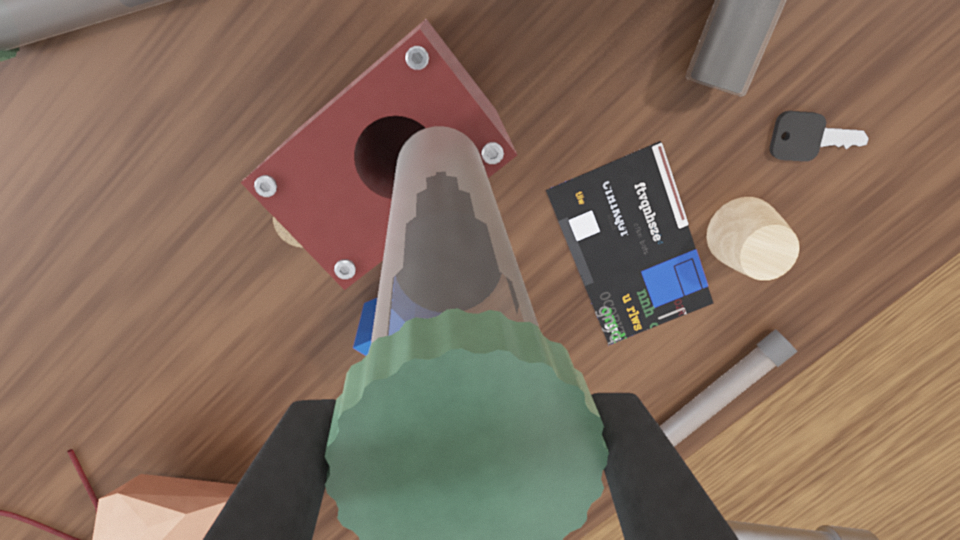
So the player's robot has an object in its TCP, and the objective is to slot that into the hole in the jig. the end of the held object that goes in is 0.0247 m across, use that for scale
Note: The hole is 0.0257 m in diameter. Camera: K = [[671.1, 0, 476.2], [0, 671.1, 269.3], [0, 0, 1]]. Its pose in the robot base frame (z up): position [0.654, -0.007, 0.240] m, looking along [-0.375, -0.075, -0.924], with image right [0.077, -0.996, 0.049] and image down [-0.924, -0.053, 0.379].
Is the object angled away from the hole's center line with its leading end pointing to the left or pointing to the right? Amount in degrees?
Left, 1°
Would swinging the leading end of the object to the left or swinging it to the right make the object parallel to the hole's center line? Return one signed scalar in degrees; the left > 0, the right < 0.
-1
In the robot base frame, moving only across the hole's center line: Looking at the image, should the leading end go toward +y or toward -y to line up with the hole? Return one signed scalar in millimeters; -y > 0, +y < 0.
-13
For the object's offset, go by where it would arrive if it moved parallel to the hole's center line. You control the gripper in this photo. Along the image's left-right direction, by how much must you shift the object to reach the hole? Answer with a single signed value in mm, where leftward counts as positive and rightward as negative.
+13 mm
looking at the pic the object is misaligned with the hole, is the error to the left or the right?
to the right
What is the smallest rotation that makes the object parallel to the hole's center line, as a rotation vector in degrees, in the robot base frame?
[-1, 0, 0]
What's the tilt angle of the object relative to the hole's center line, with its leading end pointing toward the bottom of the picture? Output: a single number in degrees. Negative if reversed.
0
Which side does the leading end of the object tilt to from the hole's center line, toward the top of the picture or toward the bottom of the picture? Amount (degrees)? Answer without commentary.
0°
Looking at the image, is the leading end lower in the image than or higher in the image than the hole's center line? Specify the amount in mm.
Lower, 1 mm
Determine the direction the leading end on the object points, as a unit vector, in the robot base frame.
[0.01, 0.03, -1.00]
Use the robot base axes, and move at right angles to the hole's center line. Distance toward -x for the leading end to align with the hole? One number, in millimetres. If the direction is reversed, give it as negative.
0
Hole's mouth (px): [396, 158]
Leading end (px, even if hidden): [439, 168]
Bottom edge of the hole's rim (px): [398, 199]
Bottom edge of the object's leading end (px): [440, 204]
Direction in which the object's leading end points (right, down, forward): [-0.07, -0.39, 0.92]
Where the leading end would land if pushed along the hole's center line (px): [439, 161]
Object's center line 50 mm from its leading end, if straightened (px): [439, 221]
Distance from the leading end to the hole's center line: 13 mm
